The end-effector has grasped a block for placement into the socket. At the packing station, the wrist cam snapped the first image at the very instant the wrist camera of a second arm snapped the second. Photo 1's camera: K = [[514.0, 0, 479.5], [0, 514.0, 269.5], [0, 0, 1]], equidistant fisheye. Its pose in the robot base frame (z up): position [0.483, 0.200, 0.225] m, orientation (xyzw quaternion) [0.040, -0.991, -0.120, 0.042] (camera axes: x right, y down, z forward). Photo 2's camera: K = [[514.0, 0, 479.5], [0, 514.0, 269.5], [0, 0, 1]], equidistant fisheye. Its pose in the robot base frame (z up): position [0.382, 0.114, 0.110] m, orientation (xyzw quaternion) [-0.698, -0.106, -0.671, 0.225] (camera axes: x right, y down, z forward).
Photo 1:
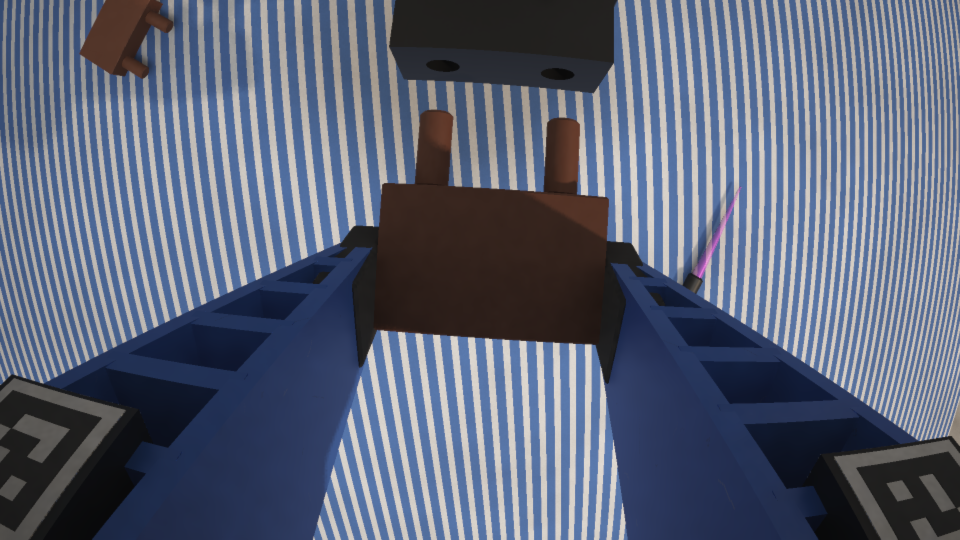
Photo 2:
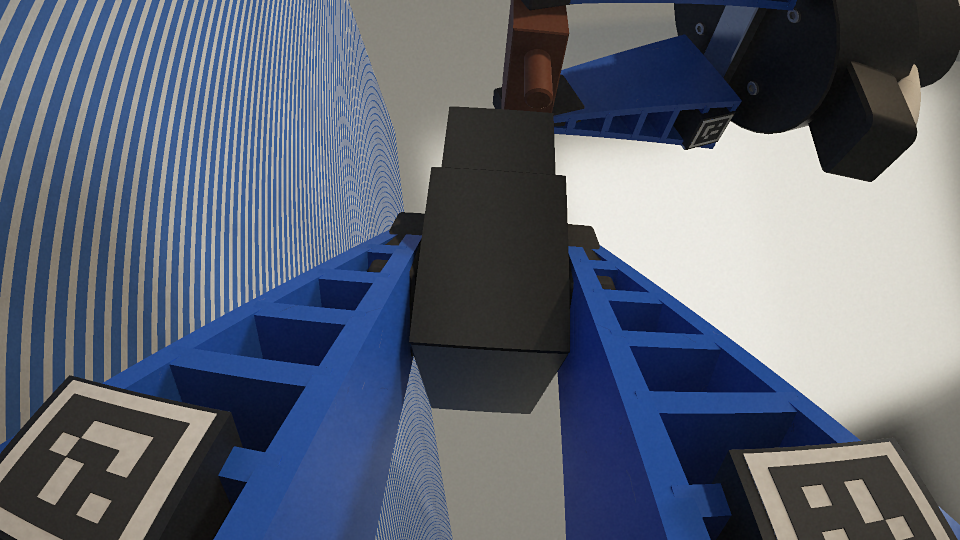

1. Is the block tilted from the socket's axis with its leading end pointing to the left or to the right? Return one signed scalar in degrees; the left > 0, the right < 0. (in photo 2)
0

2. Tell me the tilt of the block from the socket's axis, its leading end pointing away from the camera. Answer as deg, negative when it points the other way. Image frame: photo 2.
0

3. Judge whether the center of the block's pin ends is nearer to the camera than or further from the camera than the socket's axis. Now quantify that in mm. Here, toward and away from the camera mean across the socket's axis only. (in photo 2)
0.1 mm nearer
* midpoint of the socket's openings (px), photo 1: [500, 69]
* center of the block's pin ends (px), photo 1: [500, 116]
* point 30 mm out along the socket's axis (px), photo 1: [490, 210]
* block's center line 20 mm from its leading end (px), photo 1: [493, 221]
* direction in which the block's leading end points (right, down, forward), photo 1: [0.06, -1.00, -0.03]
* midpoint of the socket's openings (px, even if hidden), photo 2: [495, 178]
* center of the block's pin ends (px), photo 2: [531, 136]
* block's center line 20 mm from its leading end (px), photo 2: [530, 79]
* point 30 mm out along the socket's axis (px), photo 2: [500, 85]
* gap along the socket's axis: 12.7 mm
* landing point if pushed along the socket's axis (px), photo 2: [531, 178]
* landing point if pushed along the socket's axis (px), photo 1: [504, 55]

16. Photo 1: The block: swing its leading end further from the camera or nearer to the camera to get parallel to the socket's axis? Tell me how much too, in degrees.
0°
